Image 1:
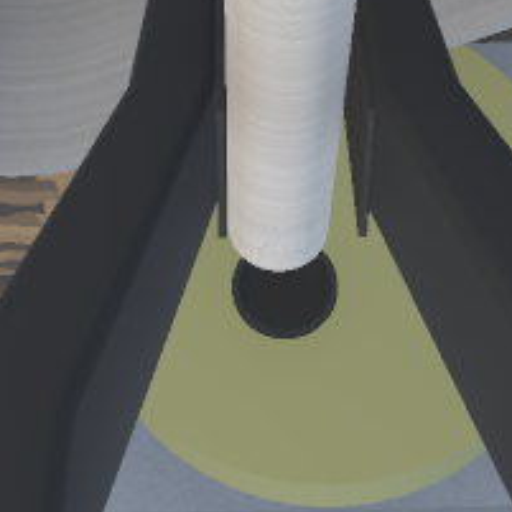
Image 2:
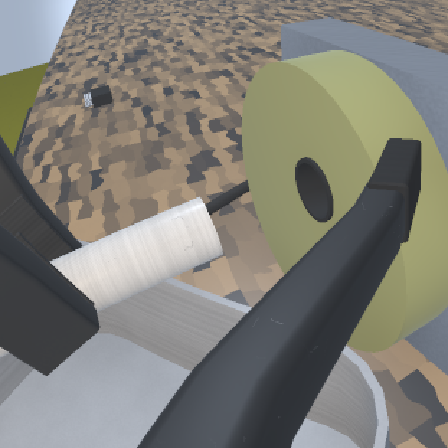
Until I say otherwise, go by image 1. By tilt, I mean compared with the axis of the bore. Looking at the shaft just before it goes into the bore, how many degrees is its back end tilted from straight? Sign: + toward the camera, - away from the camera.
-5°
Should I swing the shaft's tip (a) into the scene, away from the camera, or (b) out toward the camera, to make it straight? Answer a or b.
a
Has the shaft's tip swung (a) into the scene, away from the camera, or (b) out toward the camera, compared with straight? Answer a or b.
b
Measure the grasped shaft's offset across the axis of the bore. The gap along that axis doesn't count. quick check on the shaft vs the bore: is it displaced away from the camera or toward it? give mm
toward the camera, 1.4 mm
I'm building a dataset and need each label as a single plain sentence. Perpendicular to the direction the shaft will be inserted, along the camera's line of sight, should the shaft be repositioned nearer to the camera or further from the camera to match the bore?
It should be repositioned further from the camera.
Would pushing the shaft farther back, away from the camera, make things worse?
No
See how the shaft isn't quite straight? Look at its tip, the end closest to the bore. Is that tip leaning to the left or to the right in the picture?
Left
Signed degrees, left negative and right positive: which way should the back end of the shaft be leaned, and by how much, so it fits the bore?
-4°
